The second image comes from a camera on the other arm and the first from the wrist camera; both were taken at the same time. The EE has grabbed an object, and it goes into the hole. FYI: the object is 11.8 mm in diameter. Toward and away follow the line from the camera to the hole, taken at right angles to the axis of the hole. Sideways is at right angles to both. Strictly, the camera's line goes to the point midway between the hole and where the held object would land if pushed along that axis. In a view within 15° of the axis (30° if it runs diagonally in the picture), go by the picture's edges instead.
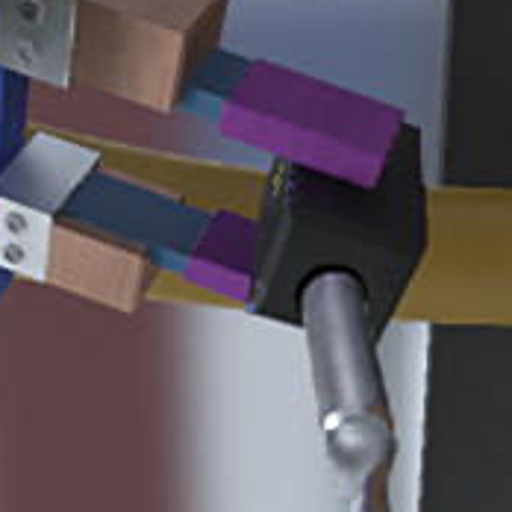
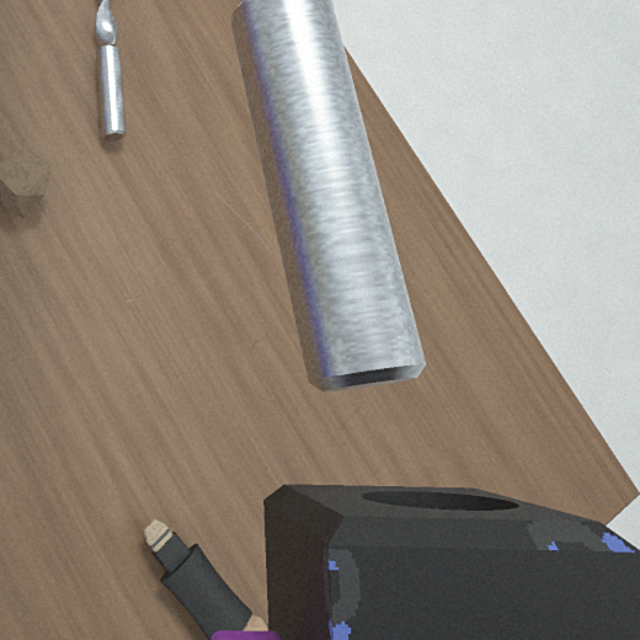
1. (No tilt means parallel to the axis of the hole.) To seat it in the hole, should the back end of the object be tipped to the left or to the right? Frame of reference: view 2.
right
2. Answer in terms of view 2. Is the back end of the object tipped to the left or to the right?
left
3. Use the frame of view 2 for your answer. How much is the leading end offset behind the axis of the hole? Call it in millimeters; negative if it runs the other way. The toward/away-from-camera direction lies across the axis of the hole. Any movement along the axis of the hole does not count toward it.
-4.2
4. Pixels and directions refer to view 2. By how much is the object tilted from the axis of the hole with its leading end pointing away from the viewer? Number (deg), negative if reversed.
-1
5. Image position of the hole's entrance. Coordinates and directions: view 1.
(331, 295)
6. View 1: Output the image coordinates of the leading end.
(332, 299)
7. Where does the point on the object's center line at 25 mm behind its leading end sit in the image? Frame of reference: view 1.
(345, 369)
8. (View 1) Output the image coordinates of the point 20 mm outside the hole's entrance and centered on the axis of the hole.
(328, 357)
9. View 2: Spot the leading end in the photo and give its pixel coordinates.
(368, 385)
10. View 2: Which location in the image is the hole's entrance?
(436, 500)
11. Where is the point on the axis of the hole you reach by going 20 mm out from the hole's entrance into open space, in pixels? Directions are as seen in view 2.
(421, 305)
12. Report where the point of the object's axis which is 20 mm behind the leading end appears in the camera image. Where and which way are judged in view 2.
(325, 203)
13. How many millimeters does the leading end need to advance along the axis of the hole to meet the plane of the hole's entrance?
11.5 mm
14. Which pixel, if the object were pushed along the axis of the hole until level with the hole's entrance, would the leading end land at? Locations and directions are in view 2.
(376, 501)
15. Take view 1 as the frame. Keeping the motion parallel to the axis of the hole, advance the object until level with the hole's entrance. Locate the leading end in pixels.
(333, 264)
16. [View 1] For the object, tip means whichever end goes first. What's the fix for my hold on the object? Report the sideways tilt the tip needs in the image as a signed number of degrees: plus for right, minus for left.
7°
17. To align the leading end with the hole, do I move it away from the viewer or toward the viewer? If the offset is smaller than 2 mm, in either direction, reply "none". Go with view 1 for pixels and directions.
Away
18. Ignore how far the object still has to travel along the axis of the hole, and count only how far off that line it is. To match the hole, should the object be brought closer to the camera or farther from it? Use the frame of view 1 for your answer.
Farther
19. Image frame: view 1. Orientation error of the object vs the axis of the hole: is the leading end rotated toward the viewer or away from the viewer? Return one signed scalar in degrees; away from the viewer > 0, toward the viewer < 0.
7
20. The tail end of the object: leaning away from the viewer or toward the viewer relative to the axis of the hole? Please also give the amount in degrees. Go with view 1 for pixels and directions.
7° toward
